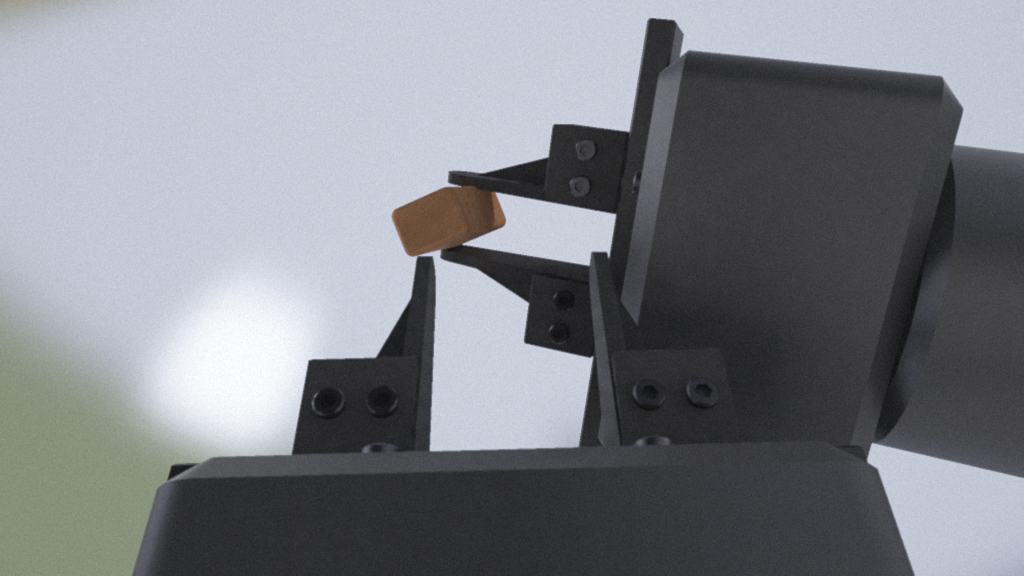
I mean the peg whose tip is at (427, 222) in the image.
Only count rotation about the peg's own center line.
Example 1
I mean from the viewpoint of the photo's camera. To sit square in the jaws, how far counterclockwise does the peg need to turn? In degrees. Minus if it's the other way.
-31
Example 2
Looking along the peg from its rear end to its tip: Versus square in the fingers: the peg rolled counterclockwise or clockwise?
clockwise
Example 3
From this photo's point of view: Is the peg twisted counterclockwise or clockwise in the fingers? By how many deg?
31 degrees counterclockwise
